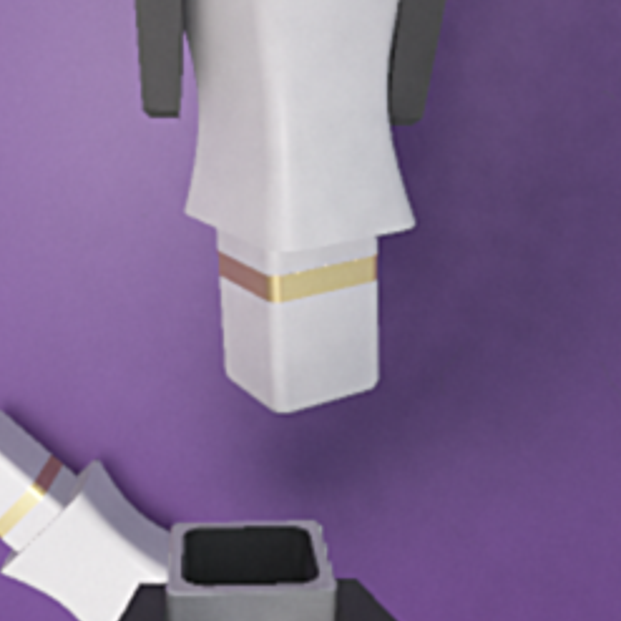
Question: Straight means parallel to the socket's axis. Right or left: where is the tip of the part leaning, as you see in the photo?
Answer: right

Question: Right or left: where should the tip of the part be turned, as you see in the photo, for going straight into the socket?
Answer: left

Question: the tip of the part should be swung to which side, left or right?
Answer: left

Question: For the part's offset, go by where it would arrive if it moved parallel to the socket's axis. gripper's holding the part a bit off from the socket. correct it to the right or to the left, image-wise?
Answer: to the left

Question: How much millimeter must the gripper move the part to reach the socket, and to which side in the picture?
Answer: 7.3 mm to the left

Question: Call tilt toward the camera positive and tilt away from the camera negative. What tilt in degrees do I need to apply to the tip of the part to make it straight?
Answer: +7°

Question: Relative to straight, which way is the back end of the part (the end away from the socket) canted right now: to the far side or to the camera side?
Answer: Camera side

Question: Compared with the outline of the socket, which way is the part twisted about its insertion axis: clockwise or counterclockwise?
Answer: It's twisted counterclockwise.

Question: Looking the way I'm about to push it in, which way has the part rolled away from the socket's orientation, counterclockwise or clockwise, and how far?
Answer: Counterclockwise, 25°.

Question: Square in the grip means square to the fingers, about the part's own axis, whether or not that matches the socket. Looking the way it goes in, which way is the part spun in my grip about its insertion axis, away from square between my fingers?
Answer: Counterclockwise
